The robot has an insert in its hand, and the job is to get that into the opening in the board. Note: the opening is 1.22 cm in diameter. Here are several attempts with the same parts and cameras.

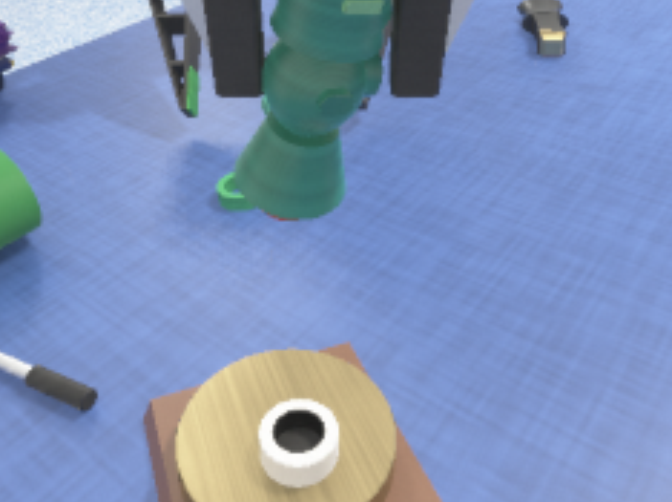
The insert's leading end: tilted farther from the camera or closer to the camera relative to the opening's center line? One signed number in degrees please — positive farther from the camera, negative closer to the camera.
12.9
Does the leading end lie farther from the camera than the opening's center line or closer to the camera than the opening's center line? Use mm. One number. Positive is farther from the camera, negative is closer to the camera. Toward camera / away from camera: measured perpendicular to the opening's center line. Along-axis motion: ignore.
-1.1
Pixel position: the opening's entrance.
(298, 430)
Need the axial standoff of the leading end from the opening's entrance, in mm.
66.2

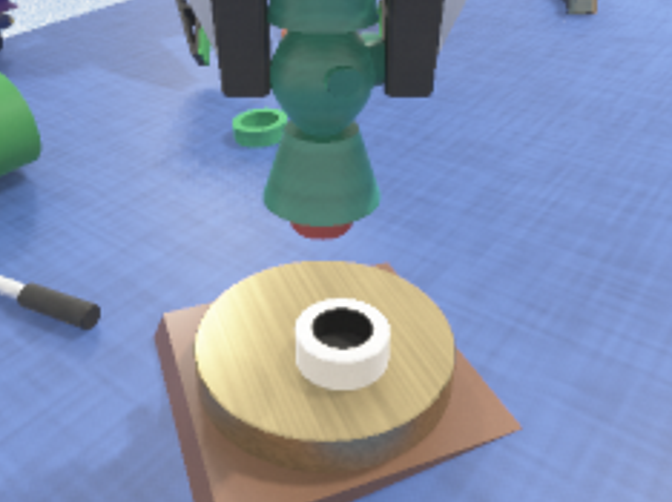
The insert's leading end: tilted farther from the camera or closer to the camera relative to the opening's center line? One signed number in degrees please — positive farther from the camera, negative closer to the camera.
0.0
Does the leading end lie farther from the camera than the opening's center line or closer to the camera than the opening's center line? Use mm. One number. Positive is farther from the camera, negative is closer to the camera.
-0.4
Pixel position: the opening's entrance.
(342, 327)
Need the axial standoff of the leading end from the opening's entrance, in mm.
24.7

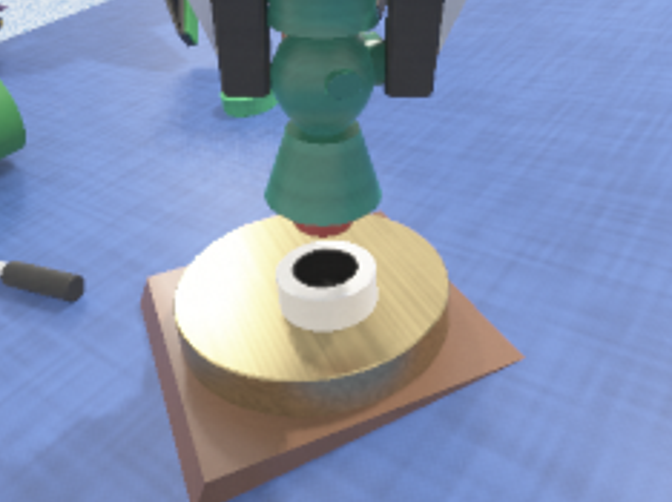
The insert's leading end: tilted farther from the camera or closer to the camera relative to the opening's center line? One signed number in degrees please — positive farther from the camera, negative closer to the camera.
3.2
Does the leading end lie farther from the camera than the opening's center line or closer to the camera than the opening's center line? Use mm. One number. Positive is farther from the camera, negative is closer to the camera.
3.0
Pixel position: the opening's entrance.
(325, 267)
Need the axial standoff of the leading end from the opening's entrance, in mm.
8.7

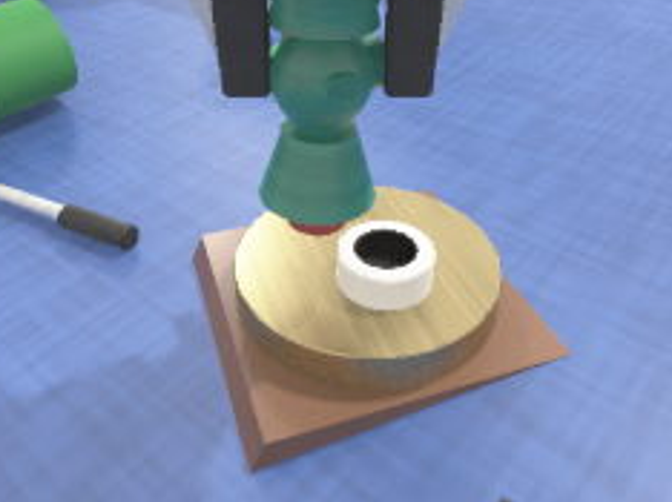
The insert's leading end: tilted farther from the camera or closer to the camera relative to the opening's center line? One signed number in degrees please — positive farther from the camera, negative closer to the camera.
0.0
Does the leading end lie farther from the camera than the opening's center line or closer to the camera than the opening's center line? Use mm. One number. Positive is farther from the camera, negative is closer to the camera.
-1.0
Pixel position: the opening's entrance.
(385, 248)
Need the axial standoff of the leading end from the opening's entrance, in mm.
7.5

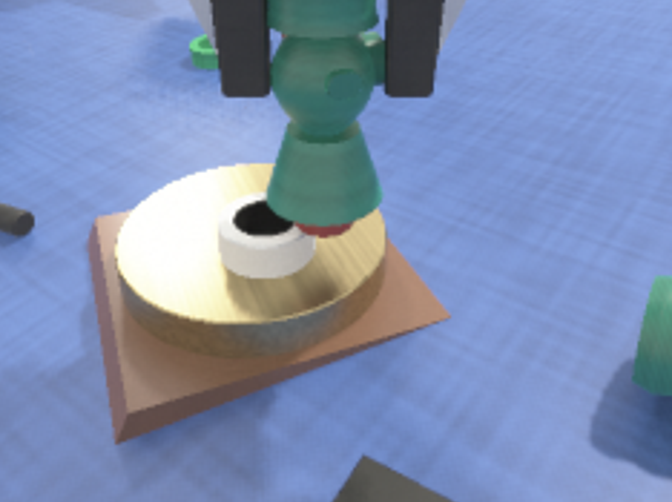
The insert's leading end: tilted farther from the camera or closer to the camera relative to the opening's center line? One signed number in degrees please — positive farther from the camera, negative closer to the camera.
0.0
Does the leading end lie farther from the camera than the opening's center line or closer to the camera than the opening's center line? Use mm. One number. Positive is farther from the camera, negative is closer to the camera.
-3.6
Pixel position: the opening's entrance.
(265, 217)
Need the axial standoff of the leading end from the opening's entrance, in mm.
1.4

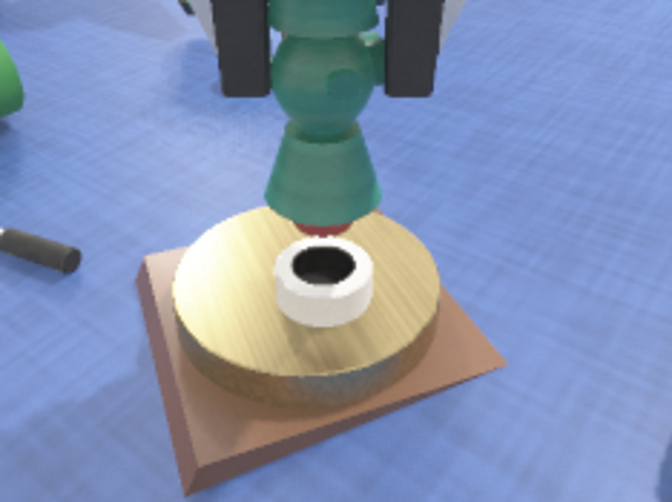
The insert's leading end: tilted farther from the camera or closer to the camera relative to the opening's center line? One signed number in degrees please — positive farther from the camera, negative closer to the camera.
0.0
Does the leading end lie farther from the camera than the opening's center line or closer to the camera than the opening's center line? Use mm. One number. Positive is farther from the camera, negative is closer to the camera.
0.0
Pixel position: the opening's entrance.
(323, 264)
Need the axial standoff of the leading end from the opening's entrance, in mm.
10.5

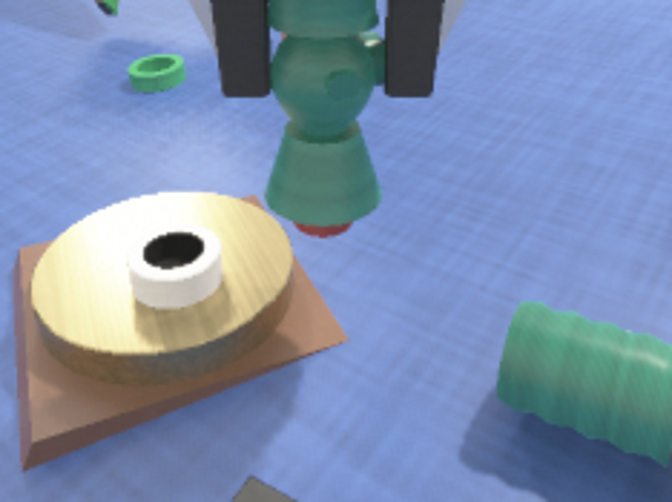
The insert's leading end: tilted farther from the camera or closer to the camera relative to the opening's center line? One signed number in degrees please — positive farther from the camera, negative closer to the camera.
0.0
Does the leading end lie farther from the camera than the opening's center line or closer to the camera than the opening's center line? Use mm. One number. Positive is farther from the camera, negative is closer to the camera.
-10.7
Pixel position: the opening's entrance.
(173, 249)
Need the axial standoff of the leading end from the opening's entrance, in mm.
11.7

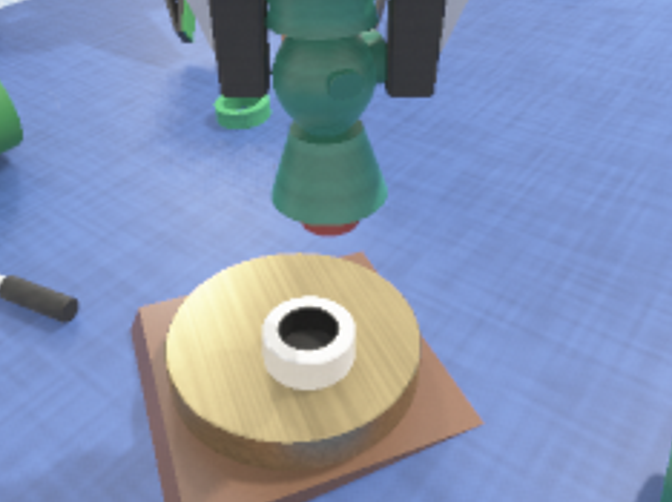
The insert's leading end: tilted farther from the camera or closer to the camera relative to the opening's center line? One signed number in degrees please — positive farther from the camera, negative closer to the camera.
-0.2
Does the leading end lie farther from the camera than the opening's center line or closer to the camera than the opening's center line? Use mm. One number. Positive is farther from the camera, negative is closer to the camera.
1.1
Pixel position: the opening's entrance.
(308, 327)
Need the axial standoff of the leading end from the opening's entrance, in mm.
26.4
